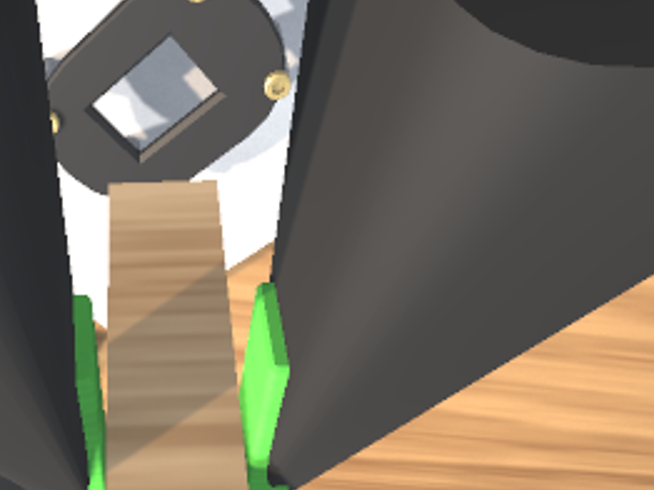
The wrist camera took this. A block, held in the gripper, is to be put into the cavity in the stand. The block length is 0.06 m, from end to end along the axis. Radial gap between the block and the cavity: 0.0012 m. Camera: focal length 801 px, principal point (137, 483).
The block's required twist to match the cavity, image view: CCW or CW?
CCW

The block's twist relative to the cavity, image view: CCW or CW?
CW

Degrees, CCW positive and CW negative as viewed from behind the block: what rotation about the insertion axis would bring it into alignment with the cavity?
41°

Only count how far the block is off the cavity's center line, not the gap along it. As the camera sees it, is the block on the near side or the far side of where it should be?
the far side

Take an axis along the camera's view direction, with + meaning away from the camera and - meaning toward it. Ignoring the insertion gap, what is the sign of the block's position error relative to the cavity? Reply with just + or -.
+

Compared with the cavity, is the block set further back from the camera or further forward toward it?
Further back
